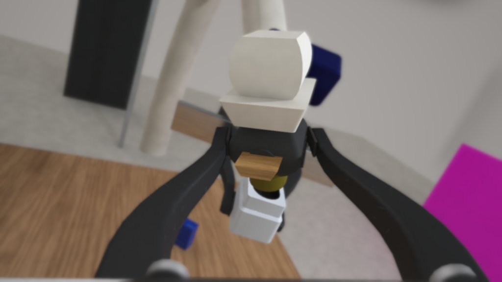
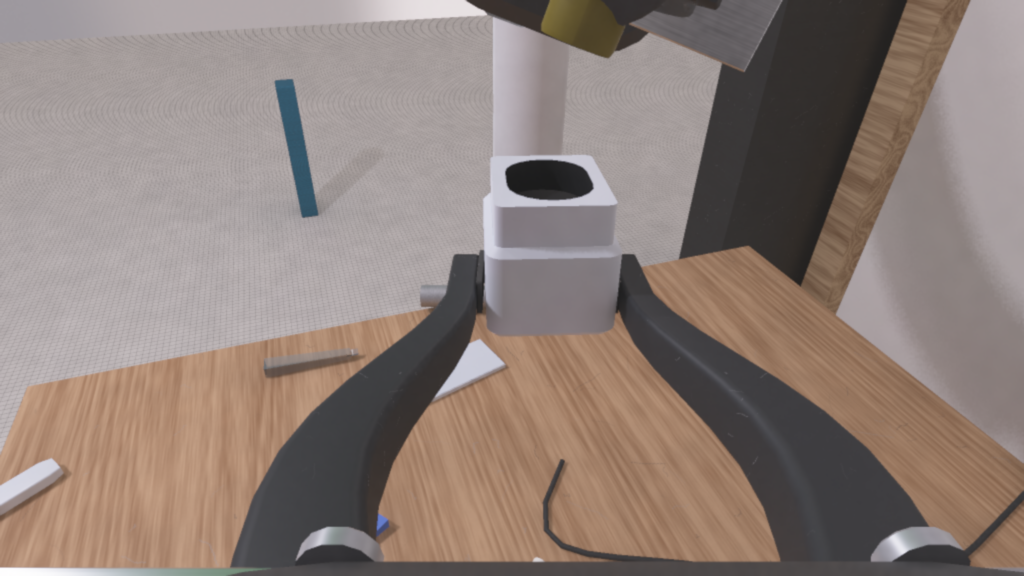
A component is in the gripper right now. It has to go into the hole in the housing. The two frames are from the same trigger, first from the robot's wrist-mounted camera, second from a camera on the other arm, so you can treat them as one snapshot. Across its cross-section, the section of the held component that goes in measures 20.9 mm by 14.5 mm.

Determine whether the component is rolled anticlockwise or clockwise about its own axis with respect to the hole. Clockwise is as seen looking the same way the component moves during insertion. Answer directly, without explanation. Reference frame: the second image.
clockwise
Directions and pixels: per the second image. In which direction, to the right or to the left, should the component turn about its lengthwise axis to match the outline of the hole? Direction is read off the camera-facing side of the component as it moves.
right
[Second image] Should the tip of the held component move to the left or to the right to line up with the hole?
left
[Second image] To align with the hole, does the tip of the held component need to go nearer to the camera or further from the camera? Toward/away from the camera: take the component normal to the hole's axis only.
nearer
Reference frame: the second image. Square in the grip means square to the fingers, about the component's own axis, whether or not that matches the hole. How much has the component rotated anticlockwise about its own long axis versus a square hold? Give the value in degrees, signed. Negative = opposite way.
-15
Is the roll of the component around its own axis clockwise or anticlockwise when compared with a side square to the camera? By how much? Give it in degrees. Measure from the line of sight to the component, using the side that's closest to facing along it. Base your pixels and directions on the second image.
4° clockwise
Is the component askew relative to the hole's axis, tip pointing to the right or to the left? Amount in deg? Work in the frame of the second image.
20° left
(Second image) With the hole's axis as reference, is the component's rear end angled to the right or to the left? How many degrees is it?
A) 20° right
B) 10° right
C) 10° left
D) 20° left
A
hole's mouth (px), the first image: [266, 186]
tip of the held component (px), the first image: [269, 177]
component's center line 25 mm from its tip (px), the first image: [271, 120]
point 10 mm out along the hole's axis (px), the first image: [273, 170]
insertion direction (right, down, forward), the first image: [-0.35, 0.84, 0.41]
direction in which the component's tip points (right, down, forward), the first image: [-0.01, 0.90, 0.43]
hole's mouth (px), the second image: [548, 178]
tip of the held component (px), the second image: [576, 43]
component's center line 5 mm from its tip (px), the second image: [587, 16]
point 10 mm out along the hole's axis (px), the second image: [550, 120]
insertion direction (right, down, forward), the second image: [0.00, 0.87, 0.49]
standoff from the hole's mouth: 18.8 mm
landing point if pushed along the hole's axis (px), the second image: [571, 139]
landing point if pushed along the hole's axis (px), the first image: [252, 211]
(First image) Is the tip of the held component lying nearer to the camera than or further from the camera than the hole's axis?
nearer
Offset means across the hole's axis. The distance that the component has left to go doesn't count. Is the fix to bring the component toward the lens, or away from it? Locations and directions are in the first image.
Away from the lens, 24.5 mm.
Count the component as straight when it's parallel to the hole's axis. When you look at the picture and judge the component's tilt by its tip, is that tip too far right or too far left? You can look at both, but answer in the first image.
The tip is too far right.
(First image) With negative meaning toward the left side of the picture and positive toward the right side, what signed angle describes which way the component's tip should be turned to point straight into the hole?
-19°
